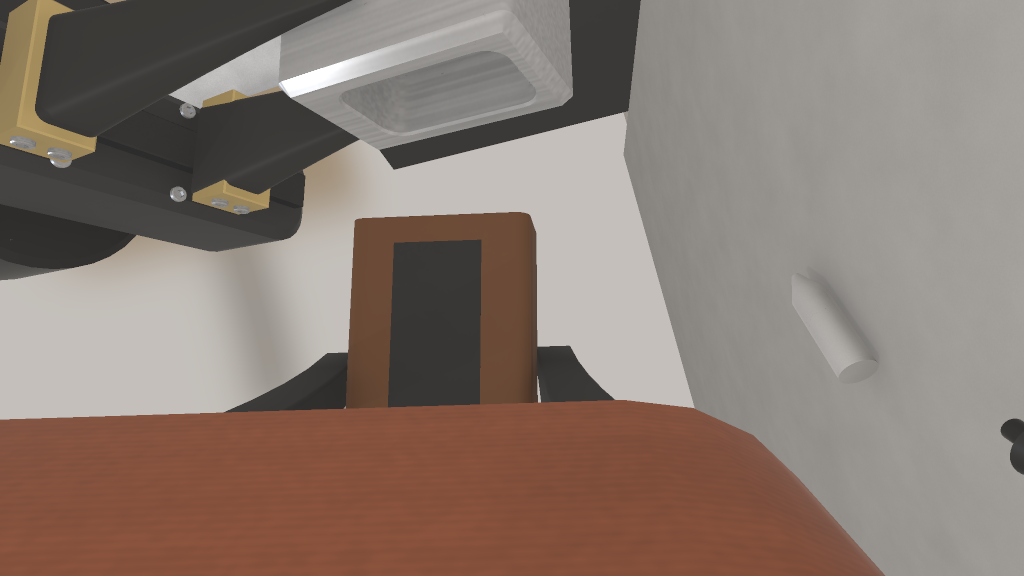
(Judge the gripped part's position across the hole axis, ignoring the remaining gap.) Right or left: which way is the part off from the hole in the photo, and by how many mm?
Right, 2.1 mm
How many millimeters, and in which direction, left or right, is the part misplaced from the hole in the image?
2.1 mm, right
